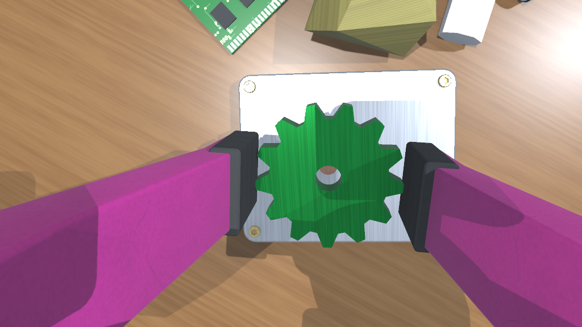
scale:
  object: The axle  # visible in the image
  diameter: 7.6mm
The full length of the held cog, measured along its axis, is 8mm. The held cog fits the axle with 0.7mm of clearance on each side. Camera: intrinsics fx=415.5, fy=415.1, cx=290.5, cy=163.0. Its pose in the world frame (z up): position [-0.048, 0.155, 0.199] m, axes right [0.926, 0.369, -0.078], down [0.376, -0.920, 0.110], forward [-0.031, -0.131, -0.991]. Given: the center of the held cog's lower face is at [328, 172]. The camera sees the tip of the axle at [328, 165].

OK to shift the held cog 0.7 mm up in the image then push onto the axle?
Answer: Not yet. Tilt the held cog's back end 7.6° up in the image, pivoting on its leading end. Then make that move, and slide it straight on.
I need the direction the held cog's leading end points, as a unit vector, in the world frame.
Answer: [-0.03, 0.13, -0.99]
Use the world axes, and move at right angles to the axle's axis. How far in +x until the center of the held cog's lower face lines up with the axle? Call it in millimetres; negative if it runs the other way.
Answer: -0.3
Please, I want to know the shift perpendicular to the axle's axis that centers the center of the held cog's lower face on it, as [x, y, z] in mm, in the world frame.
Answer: [-0.3, 0.6, 0.0]
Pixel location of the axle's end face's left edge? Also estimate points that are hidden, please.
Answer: [323, 165]
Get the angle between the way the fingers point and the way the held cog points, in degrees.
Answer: 0.0°
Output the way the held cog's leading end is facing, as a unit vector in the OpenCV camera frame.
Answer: [0.10, -0.24, 0.97]
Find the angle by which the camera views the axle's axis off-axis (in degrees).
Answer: 6.7°
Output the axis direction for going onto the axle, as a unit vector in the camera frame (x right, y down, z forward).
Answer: [0.08, -0.11, 0.99]
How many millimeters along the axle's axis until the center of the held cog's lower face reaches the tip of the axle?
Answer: Unclear when looking along the axis: about 8 to 26 mm. A side view would settle it.
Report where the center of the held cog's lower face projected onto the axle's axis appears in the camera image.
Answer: [328, 170]
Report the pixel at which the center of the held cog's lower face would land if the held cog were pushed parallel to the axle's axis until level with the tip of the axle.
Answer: [328, 167]
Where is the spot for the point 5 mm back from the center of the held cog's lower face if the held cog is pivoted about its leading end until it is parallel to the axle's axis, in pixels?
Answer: [328, 174]
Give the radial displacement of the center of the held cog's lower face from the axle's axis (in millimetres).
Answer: 0.7 mm
